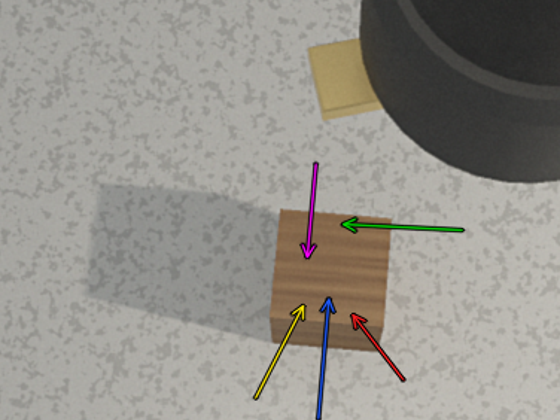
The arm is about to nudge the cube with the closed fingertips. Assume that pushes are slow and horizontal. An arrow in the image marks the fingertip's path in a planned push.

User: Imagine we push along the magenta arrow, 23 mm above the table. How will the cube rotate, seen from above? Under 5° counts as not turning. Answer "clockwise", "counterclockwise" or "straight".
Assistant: counterclockwise
